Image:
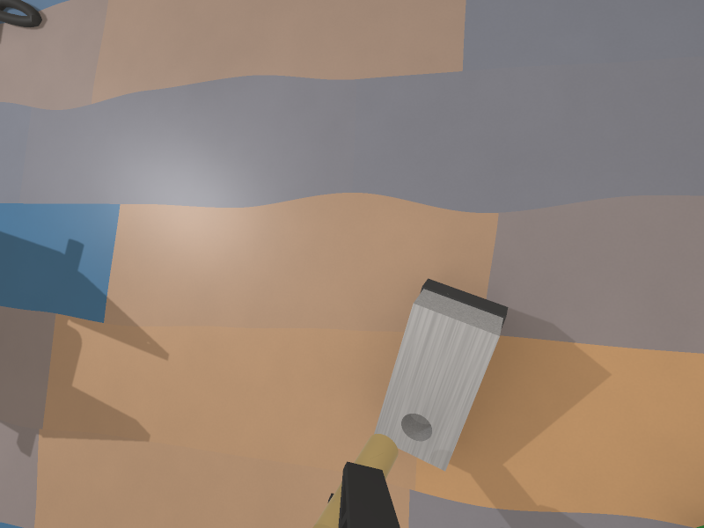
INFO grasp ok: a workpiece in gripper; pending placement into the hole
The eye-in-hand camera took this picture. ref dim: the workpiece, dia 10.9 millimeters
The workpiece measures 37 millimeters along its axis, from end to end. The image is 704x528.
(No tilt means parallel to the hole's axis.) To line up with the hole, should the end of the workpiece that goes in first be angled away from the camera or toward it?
away
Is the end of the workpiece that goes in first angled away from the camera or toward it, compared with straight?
toward
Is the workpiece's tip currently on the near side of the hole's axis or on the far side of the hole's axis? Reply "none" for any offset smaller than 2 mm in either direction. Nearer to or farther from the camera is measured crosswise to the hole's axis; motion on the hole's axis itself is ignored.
none
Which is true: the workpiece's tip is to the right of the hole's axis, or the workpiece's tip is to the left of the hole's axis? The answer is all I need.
left
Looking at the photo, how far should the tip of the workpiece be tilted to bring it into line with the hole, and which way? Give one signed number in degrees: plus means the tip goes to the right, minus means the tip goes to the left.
-3°
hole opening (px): (416, 427)
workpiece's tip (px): (383, 447)
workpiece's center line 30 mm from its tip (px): (341, 521)
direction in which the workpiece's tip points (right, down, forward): [0.44, -0.30, 0.84]
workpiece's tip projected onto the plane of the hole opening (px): (398, 417)
